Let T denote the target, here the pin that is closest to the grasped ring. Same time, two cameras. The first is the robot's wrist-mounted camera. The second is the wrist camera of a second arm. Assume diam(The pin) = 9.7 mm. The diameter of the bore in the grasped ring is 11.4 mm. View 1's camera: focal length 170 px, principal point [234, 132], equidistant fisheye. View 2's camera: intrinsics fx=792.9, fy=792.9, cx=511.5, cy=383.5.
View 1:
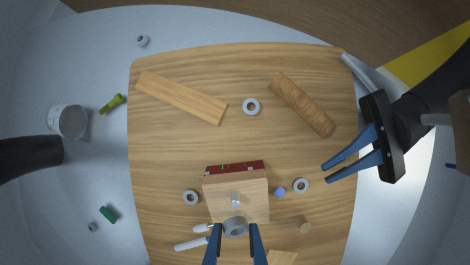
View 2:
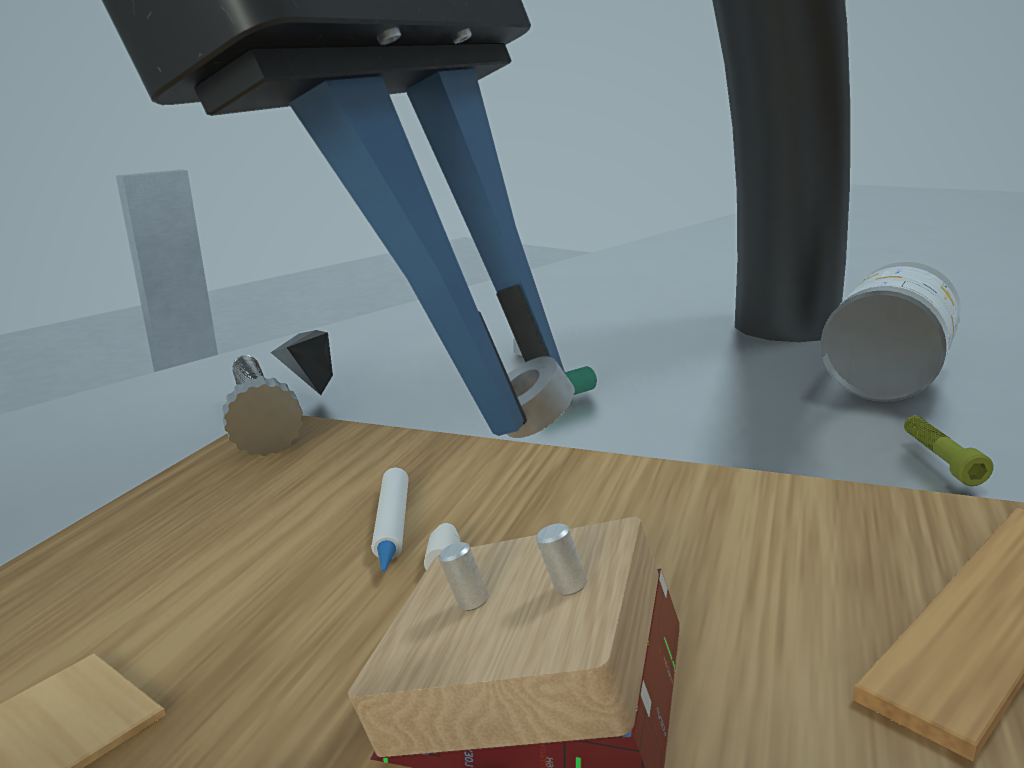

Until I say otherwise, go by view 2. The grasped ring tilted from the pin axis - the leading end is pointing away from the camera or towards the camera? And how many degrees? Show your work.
Leading end at [539, 409]
10 mm back along its center line: [518, 381]
If it were straight, that would be at [527, 374]
The difference has a component of 1.7 px towards the camera
At about 0.94 px/mm, that's 1.7 / 0.94 = 1.8 mm
Its tail end leans asin(1.8 / 10) = 10° that way, so its leading end points away from the camera
Answer: 10° away
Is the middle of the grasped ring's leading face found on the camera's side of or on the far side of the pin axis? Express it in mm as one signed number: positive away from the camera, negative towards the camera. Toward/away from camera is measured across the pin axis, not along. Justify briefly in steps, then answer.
View 2: leading end at [539, 409], pin at [551, 531]
View 1: leading end at [234, 223], pin at [235, 204]
Let g be the gap along the axis, d the offset away from view 2's camera, and s the offset to the right in view 2
s ≈ 8.3 mm
In view 2 it looks 30.3 mm out along the axis: 0.91 g + 0.42 d - 0.01 s = 30.3
In view 1 it looks -0.3 mm across the axis (right is positive): -0.87 d - 0.5 s = -0.3
Solving: g = 35.4 mm, d = -4.4 mm
Answer: -4.4
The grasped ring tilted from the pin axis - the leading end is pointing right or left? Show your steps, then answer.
Leading end at [539, 409]
10 mm back along its center line: [518, 381]
If it were straight, that would be at [527, 374]
The difference has a component of 10.3 px left
At about 3.89 px/mm, that's 10.3 / 3.89 = 2.6 mm
Its tail end leans asin(2.6 / 10) = 15° that way, so its leading end points right
Answer: Right
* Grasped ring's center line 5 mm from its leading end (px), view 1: [235, 228]
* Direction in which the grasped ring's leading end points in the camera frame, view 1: [-0.27, -0.43, 0.86]
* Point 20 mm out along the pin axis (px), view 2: [527, 467]
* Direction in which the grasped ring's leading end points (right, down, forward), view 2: [0.55, 0.73, 0.40]
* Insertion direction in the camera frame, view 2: [0.33, 0.91, 0.24]
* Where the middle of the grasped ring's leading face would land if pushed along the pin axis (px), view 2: [582, 527]
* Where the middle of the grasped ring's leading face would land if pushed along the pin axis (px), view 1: [234, 197]
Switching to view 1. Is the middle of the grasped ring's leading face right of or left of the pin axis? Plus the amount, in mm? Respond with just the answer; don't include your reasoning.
0.3 mm left
